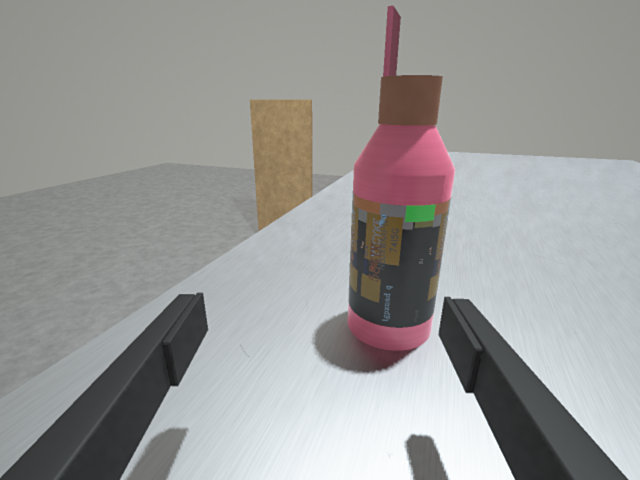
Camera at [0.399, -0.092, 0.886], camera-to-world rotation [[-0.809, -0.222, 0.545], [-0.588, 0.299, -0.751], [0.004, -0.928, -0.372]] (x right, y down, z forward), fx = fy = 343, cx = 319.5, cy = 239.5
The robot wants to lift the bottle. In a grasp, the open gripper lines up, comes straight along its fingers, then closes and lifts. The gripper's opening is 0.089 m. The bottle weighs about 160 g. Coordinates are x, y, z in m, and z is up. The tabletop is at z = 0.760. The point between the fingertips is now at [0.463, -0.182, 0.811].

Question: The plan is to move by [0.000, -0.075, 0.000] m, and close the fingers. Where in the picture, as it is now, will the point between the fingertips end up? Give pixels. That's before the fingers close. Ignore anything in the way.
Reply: [402, 249]

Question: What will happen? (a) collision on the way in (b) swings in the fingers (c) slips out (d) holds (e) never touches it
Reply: d
